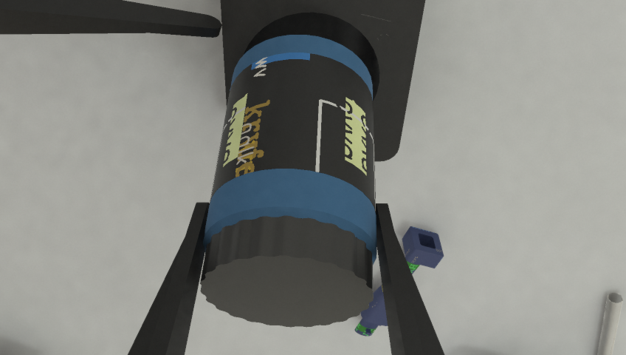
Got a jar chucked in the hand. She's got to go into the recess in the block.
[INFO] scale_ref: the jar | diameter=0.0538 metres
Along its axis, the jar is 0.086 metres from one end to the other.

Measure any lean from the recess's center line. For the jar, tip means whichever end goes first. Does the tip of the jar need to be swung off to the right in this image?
No.
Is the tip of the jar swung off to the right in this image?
Yes.
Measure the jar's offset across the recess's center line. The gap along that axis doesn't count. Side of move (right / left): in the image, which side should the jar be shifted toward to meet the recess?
Right
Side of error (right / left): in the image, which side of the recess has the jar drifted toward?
Left
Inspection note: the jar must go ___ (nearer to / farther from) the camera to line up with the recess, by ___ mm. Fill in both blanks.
Farther from, 1 mm
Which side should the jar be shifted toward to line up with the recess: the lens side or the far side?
the far side
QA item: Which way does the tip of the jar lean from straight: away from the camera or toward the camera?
The tip leans 16° toward the camera.
